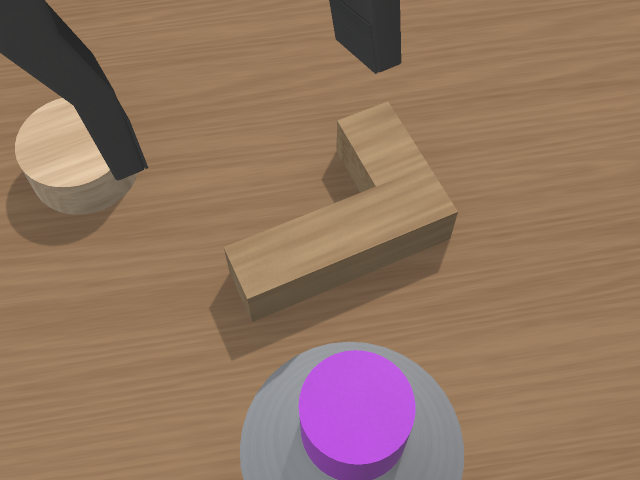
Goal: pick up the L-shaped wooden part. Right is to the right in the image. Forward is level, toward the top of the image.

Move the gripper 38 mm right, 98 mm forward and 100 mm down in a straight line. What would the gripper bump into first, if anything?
Nothing
